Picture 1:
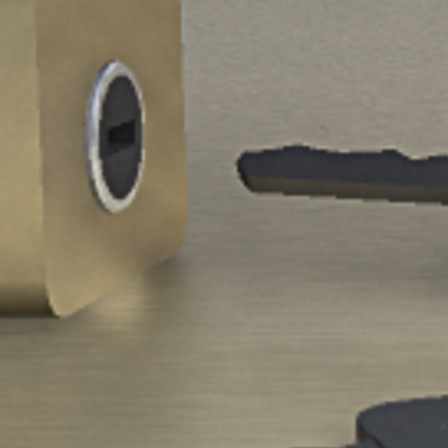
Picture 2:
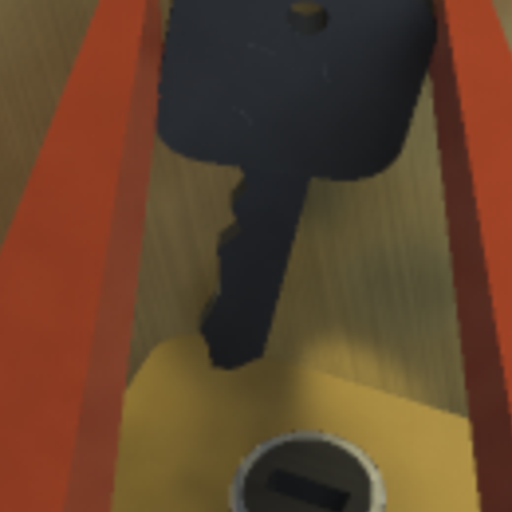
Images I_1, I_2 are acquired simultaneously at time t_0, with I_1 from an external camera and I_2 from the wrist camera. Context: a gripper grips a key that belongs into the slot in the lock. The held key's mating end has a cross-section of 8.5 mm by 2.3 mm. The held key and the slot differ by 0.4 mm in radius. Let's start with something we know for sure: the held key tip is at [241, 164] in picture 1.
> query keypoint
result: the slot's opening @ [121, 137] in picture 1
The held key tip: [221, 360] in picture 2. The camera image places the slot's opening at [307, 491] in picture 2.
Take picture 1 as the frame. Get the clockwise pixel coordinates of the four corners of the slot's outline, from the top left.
[106, 129], [134, 118], [135, 144], [107, 156]
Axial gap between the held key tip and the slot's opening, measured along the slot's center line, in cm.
1.05 cm
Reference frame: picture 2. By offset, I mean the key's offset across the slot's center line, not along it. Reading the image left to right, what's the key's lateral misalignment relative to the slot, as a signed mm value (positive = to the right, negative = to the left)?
-9.4 mm
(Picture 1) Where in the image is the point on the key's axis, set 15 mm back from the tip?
[354, 171]
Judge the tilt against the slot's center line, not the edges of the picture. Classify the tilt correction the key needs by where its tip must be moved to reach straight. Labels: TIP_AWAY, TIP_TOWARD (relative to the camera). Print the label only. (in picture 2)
TIP_TOWARD
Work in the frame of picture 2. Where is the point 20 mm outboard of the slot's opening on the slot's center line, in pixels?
[308, 367]
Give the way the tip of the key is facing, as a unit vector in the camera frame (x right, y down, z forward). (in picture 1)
[-0.91, -0.02, 0.41]
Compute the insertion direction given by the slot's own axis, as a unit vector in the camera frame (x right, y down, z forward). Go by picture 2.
[0.00, 0.83, 0.56]
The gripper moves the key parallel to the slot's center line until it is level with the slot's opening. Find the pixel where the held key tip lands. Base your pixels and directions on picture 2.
[224, 422]
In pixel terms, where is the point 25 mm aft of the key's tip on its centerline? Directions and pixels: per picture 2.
[258, 206]
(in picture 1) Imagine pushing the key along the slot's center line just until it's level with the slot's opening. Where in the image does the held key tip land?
[159, 164]
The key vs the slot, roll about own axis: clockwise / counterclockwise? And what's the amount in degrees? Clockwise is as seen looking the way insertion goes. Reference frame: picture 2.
23° counterclockwise
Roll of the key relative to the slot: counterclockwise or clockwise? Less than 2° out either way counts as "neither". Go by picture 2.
counterclockwise
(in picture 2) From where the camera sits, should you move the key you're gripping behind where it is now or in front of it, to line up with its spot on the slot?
In front
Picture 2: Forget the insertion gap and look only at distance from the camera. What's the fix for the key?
Move it toward the camera.
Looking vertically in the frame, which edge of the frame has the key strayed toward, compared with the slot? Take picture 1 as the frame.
The bottom edge
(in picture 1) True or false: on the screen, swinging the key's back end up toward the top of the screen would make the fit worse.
False
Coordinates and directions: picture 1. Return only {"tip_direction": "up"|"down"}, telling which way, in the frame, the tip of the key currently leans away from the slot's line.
{"tip_direction": "up"}
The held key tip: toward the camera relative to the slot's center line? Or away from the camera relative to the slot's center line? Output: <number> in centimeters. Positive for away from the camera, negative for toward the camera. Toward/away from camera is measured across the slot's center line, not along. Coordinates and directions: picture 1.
1.32
